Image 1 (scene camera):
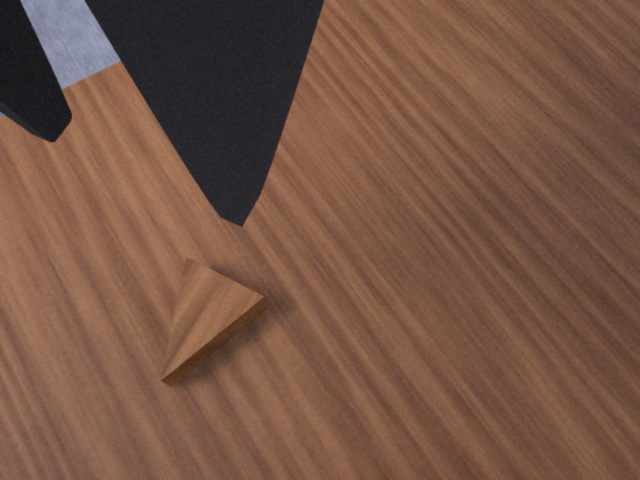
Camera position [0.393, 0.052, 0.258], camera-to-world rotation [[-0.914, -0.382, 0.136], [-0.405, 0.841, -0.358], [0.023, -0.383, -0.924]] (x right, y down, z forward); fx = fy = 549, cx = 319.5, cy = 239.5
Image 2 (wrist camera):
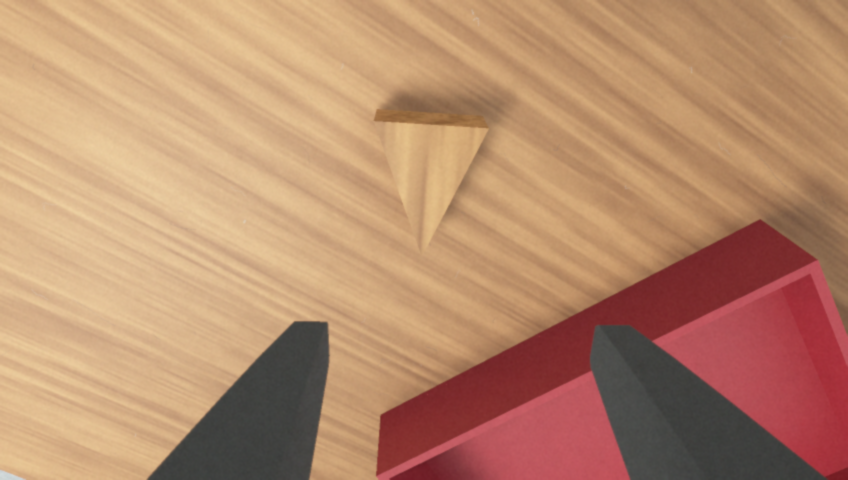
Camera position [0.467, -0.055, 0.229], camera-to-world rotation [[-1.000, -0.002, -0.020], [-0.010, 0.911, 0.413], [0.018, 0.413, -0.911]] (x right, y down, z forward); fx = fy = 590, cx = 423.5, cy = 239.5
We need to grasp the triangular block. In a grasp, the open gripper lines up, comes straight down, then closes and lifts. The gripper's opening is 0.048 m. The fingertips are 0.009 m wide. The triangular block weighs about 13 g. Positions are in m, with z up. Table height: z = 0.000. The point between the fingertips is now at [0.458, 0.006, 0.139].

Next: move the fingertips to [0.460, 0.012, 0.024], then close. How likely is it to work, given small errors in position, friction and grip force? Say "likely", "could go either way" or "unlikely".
unlikely

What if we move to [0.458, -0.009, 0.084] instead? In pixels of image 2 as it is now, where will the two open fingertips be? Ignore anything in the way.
[353, 167] and [540, 171]

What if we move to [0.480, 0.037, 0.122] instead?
[248, 413] and [459, 414]

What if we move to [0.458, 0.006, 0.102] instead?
[349, 251] and [549, 254]

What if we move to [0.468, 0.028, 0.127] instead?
[293, 396] and [517, 398]
